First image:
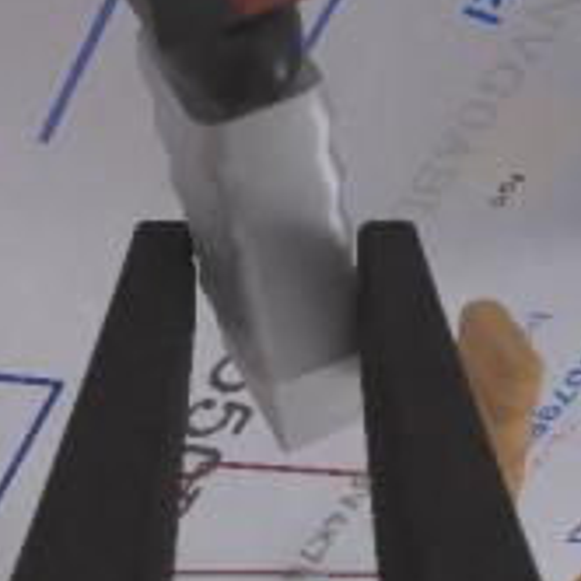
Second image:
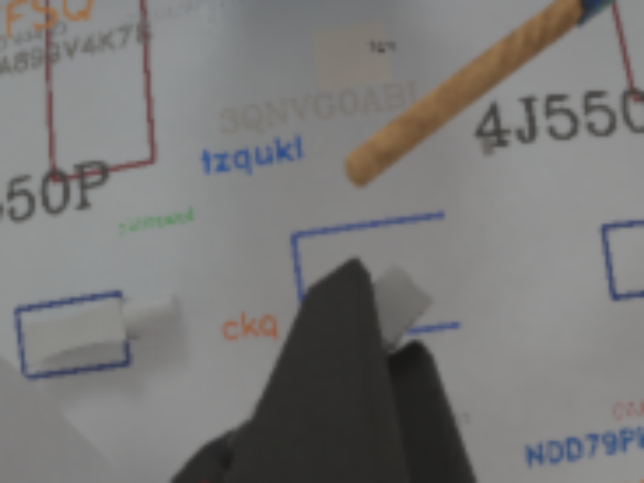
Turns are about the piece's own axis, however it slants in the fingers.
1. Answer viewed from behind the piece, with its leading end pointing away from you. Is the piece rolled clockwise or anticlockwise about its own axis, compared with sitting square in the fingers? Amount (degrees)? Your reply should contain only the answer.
anticlockwise, 22.6°
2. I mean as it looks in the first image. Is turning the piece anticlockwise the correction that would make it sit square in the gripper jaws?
no
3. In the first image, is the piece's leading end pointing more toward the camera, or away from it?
away
